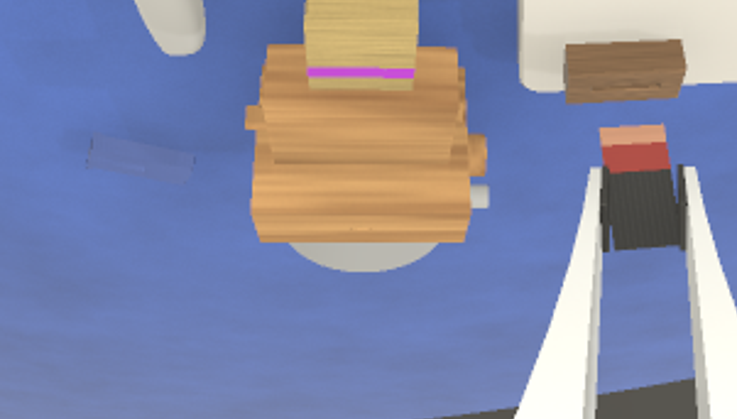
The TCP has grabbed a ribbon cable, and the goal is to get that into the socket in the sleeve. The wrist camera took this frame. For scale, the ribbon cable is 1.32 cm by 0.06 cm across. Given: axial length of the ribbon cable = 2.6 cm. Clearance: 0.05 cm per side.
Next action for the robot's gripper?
It's lined up and straight, so slide it straight in.
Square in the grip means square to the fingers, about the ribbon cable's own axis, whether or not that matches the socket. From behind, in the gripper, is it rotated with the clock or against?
with
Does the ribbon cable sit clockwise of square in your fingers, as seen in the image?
Yes
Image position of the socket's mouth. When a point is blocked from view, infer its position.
(625, 88)
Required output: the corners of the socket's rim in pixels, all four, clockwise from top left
(592, 88), (659, 84), (658, 88), (591, 91)
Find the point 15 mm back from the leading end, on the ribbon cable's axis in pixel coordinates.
(641, 194)
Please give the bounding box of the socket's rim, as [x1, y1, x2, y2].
[591, 84, 659, 91]
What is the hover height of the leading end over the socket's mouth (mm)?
9.2
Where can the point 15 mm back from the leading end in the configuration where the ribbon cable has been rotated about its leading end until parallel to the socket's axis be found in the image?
(641, 194)
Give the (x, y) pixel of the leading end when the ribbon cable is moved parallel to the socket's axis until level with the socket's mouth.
(625, 87)
